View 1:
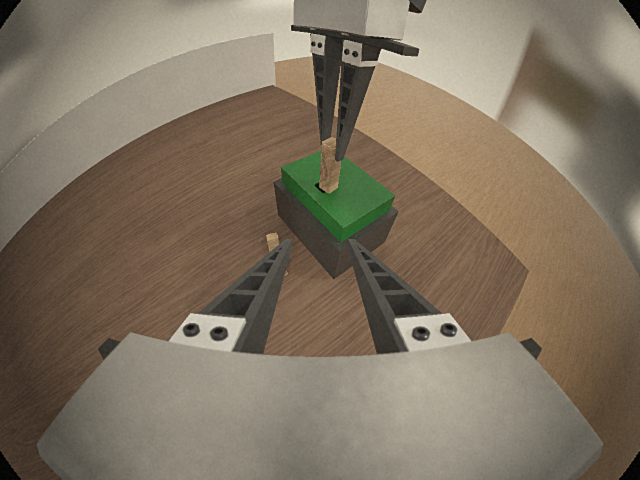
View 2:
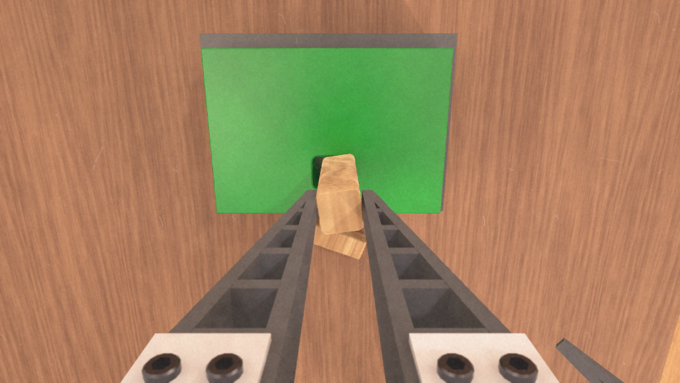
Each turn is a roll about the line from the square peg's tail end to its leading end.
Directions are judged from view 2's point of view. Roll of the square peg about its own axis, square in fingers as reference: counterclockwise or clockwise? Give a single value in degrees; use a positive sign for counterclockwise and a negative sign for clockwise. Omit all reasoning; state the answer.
8.1
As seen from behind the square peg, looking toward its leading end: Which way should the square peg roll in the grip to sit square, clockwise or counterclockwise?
Clockwise
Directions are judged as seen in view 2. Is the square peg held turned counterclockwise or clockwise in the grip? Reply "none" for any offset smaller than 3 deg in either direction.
Counterclockwise
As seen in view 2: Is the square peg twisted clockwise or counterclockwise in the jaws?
Counterclockwise
